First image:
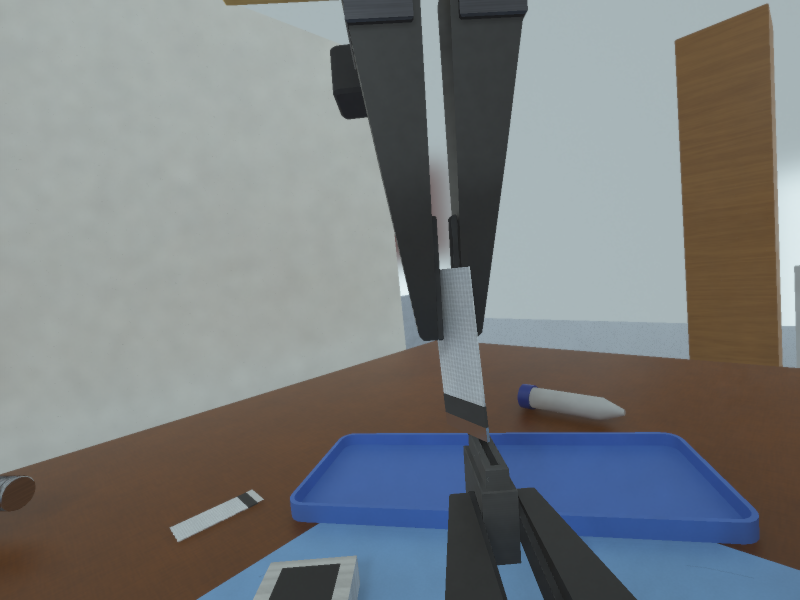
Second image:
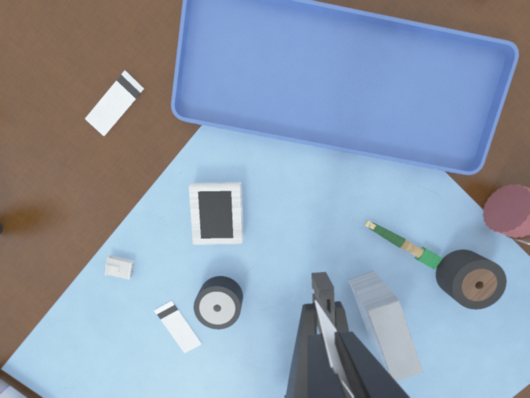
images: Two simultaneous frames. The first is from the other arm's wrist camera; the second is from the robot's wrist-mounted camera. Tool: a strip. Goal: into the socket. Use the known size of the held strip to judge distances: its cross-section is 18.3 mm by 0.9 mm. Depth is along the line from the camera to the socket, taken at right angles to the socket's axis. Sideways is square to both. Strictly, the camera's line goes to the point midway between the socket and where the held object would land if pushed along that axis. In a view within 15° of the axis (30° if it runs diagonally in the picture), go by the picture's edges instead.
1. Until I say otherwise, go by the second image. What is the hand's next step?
Tilt the strip's back end 3° right, pivoting on its tip. Twist it 30° clockwise, as seen from its back end. Shift the strip 1 mm right and 9 mm to the far side. Then guide it straight in.
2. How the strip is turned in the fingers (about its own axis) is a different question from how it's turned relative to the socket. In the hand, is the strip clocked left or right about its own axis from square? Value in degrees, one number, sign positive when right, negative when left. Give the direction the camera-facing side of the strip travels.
-30
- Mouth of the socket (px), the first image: (486, 447)
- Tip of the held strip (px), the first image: (467, 432)
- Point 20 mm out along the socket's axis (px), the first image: (482, 375)
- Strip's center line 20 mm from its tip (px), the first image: (459, 365)
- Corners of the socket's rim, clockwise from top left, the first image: (475, 433), (482, 432), (498, 464), (491, 464)
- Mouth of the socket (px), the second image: (329, 316)
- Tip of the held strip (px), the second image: (322, 303)
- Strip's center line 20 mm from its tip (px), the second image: (329, 329)
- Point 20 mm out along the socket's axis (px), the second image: (340, 344)
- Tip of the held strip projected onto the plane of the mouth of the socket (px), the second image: (321, 302)
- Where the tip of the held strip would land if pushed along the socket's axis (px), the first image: (467, 435)
